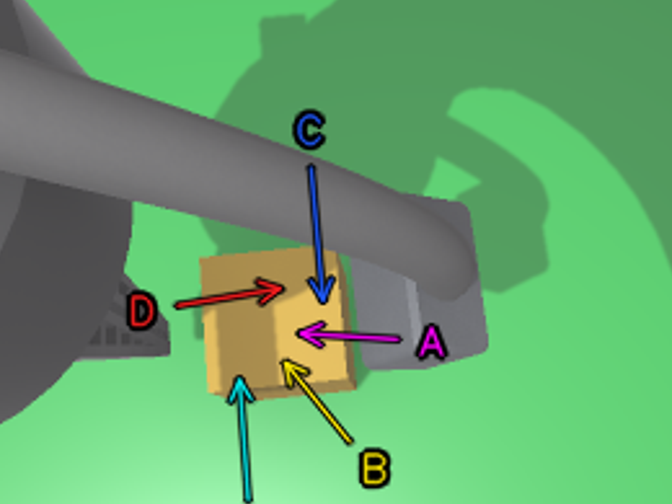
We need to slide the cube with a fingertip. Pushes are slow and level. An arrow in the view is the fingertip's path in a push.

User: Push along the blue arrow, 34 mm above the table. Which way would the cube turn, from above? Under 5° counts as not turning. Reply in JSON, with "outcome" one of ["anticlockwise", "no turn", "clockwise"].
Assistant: {"outcome": "clockwise"}
